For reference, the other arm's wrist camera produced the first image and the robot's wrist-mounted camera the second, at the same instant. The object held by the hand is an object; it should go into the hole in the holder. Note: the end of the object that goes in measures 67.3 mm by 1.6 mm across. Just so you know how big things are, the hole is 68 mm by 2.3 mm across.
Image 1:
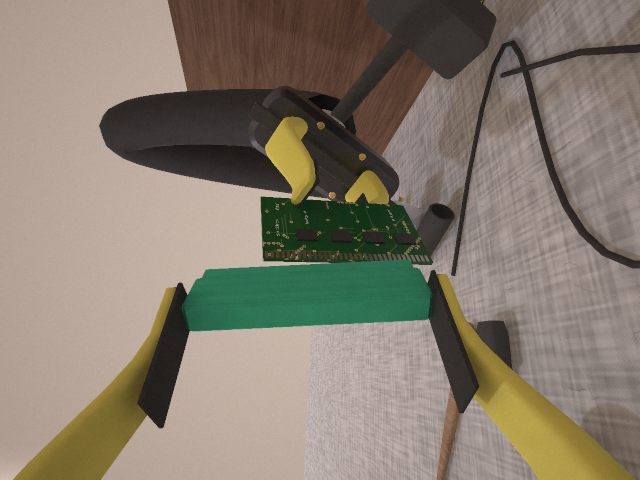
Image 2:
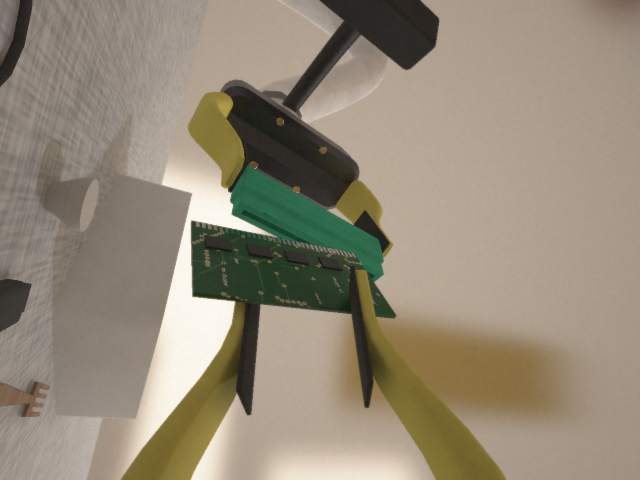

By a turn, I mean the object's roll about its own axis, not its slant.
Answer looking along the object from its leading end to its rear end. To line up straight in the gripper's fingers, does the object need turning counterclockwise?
no
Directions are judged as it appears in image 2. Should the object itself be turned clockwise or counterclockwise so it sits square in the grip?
counterclockwise
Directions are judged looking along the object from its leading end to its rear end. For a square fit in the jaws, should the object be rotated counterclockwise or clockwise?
clockwise
